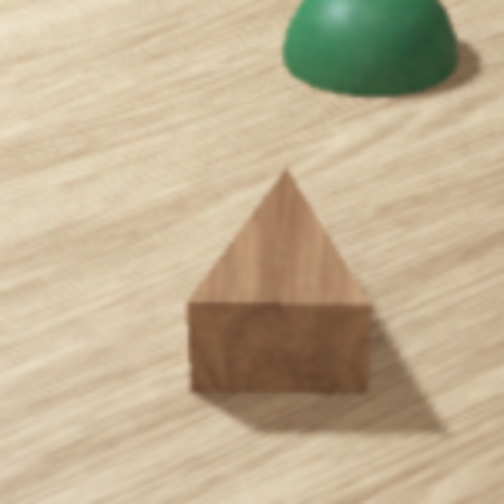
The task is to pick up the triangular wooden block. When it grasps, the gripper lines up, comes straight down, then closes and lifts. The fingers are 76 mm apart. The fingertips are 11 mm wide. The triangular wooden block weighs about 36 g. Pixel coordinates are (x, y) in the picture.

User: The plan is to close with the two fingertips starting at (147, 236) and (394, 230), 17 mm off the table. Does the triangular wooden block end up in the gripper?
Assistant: Yes.
